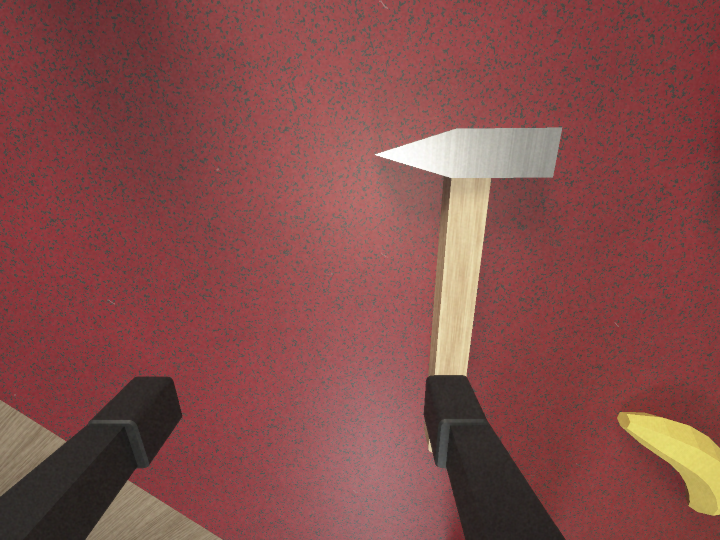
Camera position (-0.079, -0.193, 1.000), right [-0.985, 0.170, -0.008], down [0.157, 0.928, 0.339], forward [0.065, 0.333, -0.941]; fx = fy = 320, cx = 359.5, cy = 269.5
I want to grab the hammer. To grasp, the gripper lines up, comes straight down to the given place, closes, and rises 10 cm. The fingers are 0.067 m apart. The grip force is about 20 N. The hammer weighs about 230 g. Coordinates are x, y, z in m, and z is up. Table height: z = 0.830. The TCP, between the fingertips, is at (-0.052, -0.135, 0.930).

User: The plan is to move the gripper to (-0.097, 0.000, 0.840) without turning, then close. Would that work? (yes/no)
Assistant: no
